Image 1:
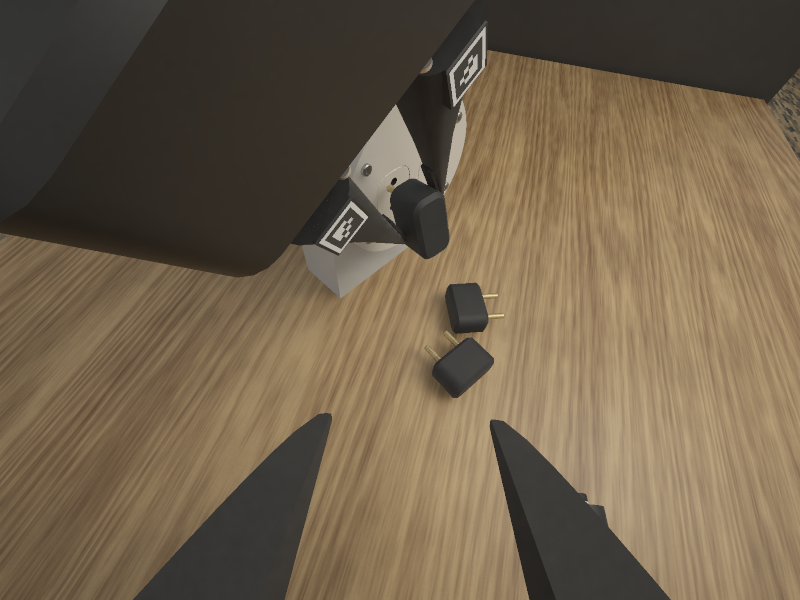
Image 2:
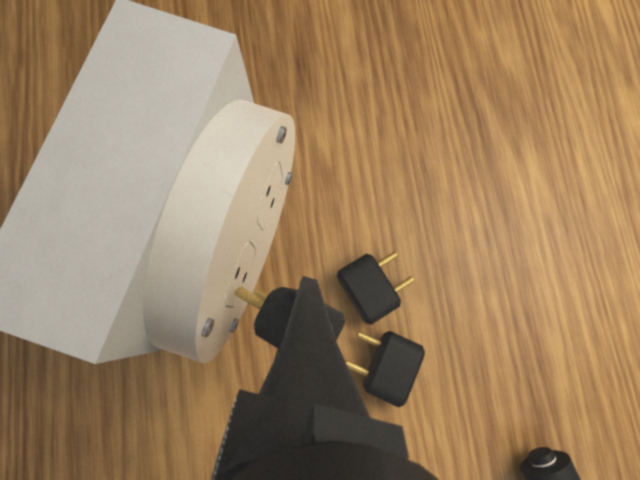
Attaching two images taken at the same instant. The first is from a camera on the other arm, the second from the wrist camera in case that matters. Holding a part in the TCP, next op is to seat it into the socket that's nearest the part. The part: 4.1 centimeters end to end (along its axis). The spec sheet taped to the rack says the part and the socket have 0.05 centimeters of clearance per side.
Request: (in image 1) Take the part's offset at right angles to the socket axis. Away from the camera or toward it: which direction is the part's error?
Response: Toward the camera.

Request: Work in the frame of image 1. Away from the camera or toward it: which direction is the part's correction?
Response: Away from the camera.

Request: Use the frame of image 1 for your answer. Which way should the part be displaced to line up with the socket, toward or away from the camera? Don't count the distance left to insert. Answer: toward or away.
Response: away

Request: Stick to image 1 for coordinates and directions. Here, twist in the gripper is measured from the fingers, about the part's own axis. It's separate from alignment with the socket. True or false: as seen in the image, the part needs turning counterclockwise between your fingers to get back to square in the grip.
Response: True

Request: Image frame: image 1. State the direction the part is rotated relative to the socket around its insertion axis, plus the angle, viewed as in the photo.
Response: counterclockwise, 6.5°

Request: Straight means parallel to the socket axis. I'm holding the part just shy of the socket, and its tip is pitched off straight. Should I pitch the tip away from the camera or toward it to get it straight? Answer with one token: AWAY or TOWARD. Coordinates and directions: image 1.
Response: TOWARD

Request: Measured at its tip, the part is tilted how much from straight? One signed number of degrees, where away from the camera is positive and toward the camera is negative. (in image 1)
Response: +17.2°

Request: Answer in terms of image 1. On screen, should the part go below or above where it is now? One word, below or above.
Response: above

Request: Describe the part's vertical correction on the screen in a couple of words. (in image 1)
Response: Move it up
